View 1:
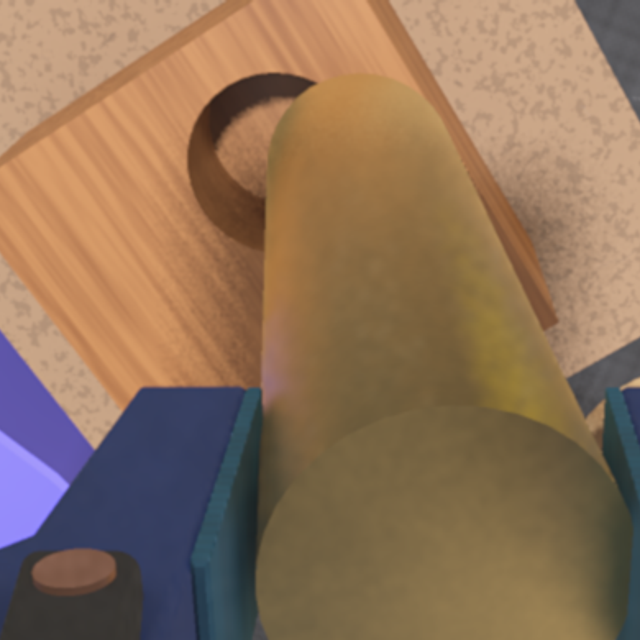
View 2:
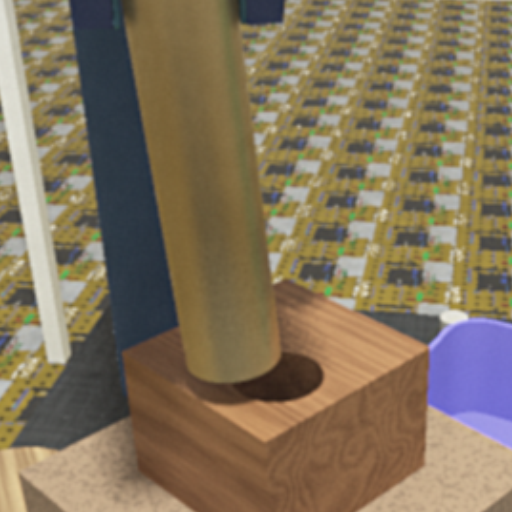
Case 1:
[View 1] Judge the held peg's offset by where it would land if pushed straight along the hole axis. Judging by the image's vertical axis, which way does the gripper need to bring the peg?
Down
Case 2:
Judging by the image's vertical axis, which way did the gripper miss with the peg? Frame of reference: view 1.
Up
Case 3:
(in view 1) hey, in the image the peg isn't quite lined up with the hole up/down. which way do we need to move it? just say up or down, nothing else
down
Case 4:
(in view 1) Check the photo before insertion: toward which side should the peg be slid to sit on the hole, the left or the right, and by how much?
The left, 12 mm
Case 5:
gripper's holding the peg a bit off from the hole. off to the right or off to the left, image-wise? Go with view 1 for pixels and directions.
to the right
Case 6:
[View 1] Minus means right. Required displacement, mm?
12 mm
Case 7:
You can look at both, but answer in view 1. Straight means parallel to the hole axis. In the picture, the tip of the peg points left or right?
left
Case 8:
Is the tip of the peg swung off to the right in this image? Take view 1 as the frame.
No.
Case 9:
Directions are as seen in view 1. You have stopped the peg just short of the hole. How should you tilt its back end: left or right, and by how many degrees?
Left, 4°
